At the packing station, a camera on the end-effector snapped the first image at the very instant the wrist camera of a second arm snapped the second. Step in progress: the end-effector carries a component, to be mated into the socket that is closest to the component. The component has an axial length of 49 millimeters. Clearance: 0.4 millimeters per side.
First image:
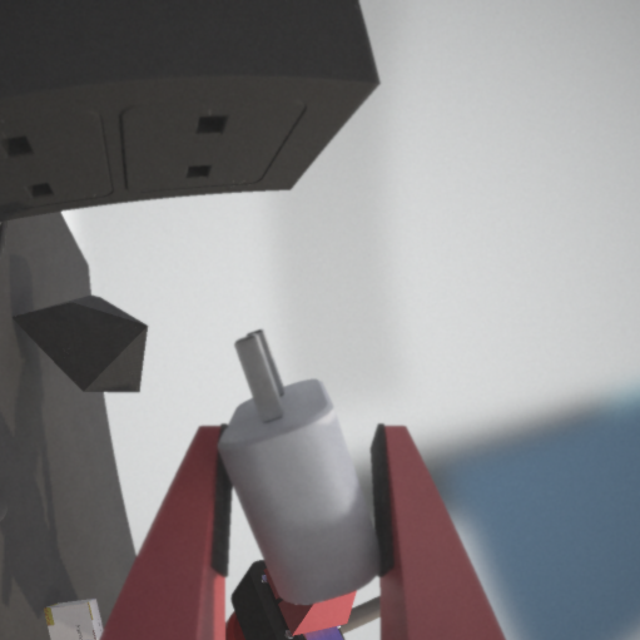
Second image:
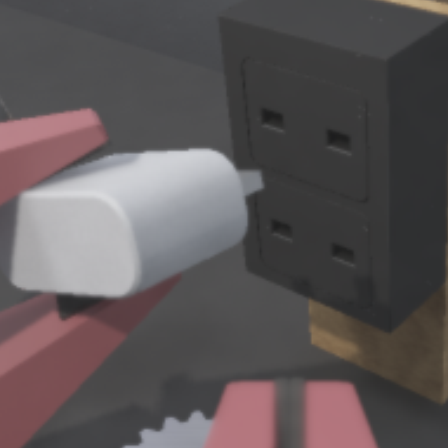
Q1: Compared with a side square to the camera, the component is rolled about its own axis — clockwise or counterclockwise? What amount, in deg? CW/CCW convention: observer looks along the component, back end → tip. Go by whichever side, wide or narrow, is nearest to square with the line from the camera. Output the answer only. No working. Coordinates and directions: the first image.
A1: counterclockwise, 5 degrees
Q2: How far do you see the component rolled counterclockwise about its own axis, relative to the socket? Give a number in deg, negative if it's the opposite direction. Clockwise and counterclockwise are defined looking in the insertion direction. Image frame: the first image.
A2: 17
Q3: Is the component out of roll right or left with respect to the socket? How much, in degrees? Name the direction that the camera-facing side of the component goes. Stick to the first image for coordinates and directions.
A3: left, 17 degrees
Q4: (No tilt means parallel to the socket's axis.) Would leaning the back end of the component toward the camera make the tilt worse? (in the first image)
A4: No
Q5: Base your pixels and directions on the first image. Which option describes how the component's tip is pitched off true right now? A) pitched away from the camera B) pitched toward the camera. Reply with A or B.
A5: B
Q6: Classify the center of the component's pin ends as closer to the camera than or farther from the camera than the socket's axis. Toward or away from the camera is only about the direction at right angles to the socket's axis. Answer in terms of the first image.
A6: farther
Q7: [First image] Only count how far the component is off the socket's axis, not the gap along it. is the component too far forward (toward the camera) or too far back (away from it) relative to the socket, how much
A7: too far back, 4.9 mm
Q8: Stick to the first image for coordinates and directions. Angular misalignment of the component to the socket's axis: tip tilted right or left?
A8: left
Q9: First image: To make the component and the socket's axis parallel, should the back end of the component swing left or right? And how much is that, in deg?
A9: left, 11 degrees
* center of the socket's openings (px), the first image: (203, 151)
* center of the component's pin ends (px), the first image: (250, 333)
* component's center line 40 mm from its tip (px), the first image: (313, 510)
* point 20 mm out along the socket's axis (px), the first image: (213, 244)
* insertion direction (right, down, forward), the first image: [-0.14, -0.99, -0.03]
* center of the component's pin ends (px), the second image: (216, 179)
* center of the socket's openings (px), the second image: (304, 130)
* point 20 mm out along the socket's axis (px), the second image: (255, 163)
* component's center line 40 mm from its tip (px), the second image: (90, 231)
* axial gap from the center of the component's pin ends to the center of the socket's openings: 37.9 mm
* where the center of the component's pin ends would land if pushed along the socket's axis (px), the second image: (315, 115)
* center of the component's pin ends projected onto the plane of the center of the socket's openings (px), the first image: (227, 158)
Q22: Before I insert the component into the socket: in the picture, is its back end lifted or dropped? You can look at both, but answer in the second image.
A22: Lifted
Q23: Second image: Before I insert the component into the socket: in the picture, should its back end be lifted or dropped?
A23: Dropped
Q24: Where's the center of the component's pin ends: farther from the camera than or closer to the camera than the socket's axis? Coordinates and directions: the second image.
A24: closer
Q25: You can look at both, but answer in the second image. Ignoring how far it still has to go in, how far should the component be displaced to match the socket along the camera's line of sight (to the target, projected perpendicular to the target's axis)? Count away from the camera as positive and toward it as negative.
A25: +6.6 mm
